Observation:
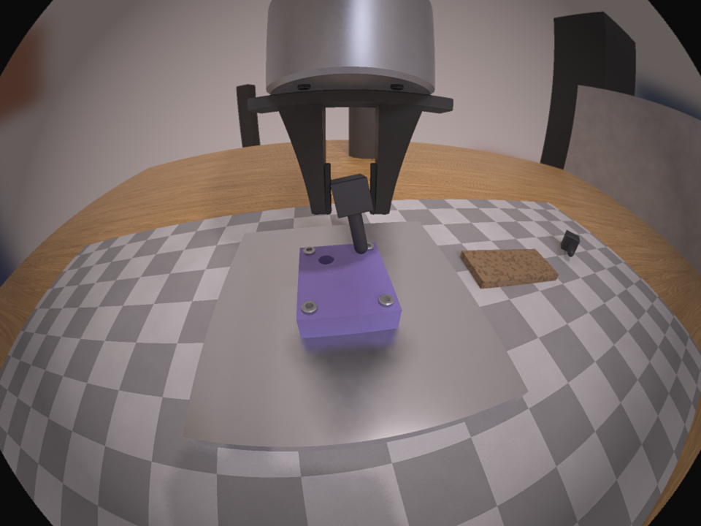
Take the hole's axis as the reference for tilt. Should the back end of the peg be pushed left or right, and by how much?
Right, 11°
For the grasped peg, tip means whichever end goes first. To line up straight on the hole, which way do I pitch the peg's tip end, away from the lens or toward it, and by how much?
Away from the lens, 10°
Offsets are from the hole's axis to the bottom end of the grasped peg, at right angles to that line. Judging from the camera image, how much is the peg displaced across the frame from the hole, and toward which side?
18.8 mm toward the right
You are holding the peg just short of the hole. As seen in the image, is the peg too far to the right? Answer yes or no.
Yes
